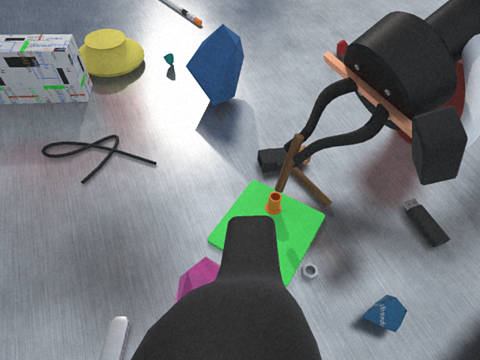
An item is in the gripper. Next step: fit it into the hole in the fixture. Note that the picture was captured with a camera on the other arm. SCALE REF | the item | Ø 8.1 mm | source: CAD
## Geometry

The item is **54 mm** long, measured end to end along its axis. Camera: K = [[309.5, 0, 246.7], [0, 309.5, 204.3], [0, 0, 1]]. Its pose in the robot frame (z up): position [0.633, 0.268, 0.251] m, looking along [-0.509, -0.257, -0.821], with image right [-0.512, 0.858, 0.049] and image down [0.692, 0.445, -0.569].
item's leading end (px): (278, 189)
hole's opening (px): (275, 196)
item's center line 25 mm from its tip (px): (287, 166)
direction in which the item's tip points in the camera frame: [-0.23, 0.75, 0.62]
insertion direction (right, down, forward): [-0.05, 0.57, 0.82]
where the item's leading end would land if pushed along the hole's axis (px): (277, 196)

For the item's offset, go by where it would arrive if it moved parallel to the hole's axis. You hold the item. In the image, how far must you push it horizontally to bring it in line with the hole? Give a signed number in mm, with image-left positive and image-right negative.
+1.7 mm

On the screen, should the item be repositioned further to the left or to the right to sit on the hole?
It should be repositioned further to the left.

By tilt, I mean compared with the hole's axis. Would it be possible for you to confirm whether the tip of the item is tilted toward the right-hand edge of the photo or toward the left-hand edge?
It is tilted toward the left-hand edge.

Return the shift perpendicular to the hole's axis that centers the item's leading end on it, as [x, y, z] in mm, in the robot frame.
[1.0, -1.5, 0.0]

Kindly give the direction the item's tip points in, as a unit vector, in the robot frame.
[0.32, -0.03, -0.95]

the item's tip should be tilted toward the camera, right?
no

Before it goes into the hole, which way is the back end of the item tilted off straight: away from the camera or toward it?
The back end is tilted 18° away from the camera.

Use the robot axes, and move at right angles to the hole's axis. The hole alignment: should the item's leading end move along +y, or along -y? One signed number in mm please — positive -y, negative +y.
1.5
